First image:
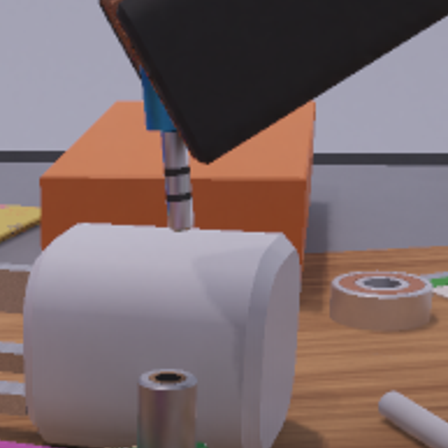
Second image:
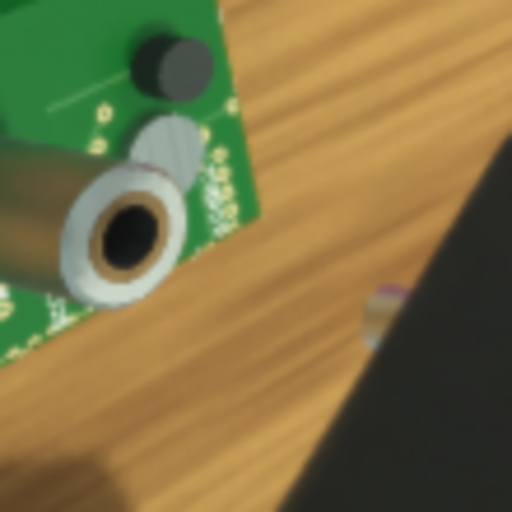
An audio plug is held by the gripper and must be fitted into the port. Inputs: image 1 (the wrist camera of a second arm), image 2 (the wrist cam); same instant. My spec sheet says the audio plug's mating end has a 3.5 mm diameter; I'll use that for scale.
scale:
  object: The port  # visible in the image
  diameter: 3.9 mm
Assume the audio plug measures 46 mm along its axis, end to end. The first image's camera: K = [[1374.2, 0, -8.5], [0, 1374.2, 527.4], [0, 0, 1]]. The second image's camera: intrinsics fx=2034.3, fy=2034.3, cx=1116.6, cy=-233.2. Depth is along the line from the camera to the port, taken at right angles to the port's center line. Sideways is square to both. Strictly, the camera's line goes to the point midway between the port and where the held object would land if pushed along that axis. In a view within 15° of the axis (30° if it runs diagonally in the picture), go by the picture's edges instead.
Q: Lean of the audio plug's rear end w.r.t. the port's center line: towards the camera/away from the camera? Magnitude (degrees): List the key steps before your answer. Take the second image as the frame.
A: If it were straight, the audio plug would be seen about 47° from end-on
It's seen about 53° from end-on
Its rear end leans 53 - 47 = 6° away from the camera, so its tip points towards the camera
Answer: 6° away
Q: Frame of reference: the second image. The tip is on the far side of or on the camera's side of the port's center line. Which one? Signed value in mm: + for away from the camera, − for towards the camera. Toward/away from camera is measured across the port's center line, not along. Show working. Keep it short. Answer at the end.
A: The second image: tip at [375, 315], port at [129, 237]
The first image: tip at [181, 229], port at [167, 377]
Let g be the gap along the axis, d the offset away from the second image's camera, and s the offset downward in the second image
s ≈ 1.1 mm
In the second image it looks 13.1 mm out along the axis: 0.65 g + 0.76 d = 13.1
In the first image it looks 20.4 mm out along the axis: 0.95 g + 0.13 d + 0.29 s = 20.4
Solving: g = 21.3 mm, d = -1.0 mm
Answer: -1.0
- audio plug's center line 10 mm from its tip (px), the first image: [175, 156]
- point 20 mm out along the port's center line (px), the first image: [170, 240]
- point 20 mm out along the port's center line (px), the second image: [378, 293]
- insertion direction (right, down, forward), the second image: [-0.90, -0.05, 0.44]
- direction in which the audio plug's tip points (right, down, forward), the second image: [-0.94, -0.05, 0.34]
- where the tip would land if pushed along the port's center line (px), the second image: [107, 252]
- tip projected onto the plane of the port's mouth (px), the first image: [178, 376]
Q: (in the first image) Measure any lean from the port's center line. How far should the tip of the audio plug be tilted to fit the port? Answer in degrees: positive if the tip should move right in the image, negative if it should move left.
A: -6°
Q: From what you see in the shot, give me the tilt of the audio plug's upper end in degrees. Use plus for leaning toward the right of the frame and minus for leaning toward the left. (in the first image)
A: -6°
